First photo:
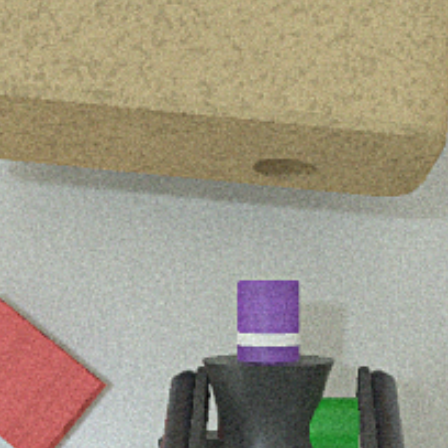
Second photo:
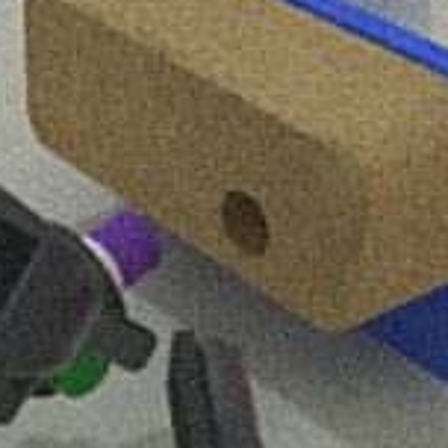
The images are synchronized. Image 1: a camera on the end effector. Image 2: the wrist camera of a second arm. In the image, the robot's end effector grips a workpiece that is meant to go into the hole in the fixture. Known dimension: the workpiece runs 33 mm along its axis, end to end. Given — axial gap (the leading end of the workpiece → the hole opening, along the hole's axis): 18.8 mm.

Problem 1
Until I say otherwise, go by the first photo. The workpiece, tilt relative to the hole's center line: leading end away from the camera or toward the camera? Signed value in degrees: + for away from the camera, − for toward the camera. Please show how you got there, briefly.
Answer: If it were straight, the workpiece would be seen about 79° from end-on
It's seen about 90° from end-on
Its back end leans 90 - 79 = 11° away from the camera, so its leading end points toward the camera
Answer: -11
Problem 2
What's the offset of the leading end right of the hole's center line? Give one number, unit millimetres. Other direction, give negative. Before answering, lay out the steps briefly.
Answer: Leading end at (268, 280), hole at (286, 170)
Gap along the axis ≈ 18.8 mm
Pushed straight in, it lands at (280, 160)
Its miss has a component of 7.4 px left
Scale that way ≈ 6.31 px/mm
Offset = 7.4 / 6.31 = 1.2 mm
Answer: -1.2
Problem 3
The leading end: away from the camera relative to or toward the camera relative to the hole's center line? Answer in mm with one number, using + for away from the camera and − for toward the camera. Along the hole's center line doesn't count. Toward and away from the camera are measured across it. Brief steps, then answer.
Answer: The first photo: leading end at (268, 280), hole at (286, 170)
The second photo: leading end at (139, 238), hole at (244, 225)
Let g be the gap along the axis, d the offset away from the first photo's camera, and s the offset to the right in the first photo
s ≈ -1.2 mm
In the first photo it looks 16.6 mm out along the axis: 0.95 g + 0.31 d = 16.6
In the second photo it looks -4.1 mm across the axis (down is positive): 0.76 d + 0.64 s = -4.1
Solving: g = 18.9 mm, d = -4.4 mm
Answer: -4.4
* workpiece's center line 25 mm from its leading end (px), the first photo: (268, 439)
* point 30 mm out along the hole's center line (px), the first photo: (269, 355)
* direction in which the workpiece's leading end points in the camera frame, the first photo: [0.00, -0.99, -0.14]
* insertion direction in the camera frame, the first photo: [0.09, -0.99, 0.05]
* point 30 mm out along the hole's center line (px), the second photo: (81, 293)
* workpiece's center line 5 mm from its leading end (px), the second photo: (114, 256)
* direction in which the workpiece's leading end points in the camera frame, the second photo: [0.77, -0.55, 0.33]
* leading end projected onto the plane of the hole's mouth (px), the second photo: (240, 196)
